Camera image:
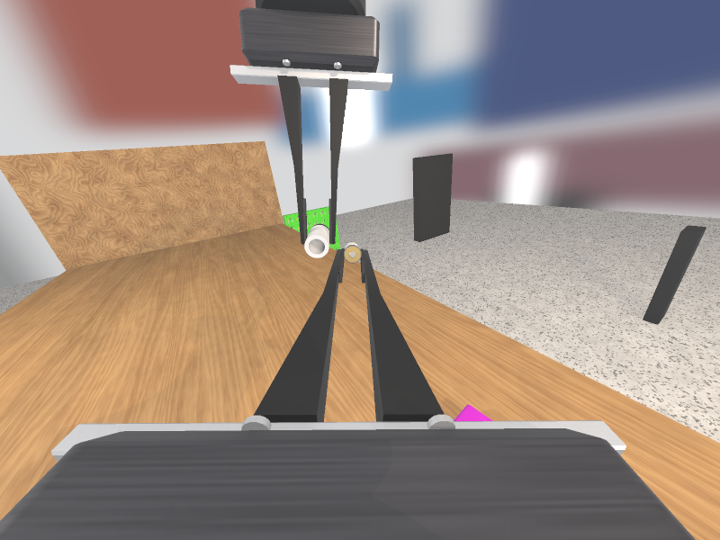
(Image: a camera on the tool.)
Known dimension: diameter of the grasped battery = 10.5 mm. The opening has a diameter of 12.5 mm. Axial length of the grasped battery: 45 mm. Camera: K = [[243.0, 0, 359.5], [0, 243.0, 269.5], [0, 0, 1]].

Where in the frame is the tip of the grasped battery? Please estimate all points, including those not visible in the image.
[352, 249]

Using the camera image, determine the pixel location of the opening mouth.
[316, 246]

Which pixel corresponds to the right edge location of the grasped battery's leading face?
[358, 249]

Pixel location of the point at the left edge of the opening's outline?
[308, 246]

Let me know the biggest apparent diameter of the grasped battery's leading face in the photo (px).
13

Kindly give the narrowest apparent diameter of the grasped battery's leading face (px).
13

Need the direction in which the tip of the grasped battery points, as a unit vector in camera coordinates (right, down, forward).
[-0.04, -0.15, 0.99]

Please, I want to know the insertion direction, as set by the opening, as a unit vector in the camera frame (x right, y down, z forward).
[-0.07, -0.42, 0.90]

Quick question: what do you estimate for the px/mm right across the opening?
1.3

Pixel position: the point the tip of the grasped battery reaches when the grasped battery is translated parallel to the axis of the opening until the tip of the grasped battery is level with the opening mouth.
[351, 247]

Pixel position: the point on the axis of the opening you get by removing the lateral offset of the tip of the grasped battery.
[316, 248]

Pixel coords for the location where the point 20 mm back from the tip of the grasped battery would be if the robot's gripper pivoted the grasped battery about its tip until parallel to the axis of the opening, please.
[353, 259]

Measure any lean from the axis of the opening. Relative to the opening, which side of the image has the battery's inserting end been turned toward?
Right

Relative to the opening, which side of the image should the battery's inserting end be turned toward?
Left

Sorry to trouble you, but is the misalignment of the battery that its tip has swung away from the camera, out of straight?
Yes
